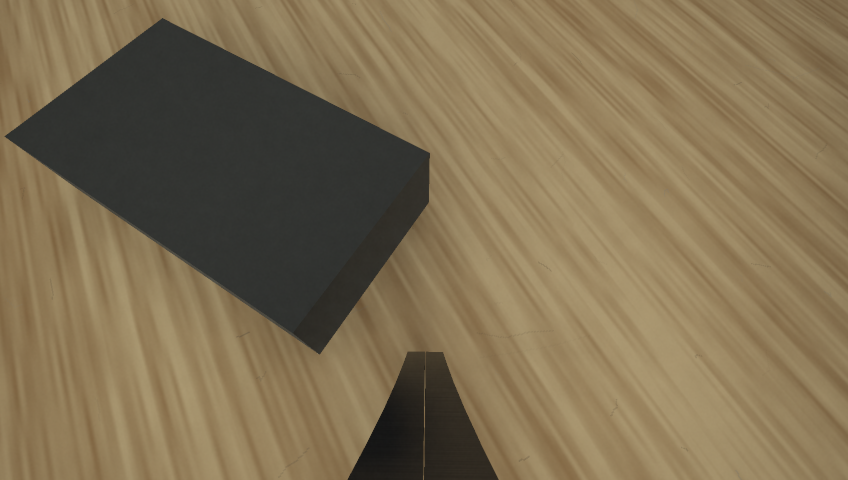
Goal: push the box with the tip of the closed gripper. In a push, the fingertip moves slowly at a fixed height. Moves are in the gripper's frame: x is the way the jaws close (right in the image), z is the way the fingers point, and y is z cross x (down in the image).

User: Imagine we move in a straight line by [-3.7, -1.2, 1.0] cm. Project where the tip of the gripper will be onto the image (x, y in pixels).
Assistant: [293, 310]

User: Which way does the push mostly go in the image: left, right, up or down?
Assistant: left

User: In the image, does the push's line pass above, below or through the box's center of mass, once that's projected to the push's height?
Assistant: Below it

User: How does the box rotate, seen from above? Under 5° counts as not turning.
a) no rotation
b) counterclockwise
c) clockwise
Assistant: c
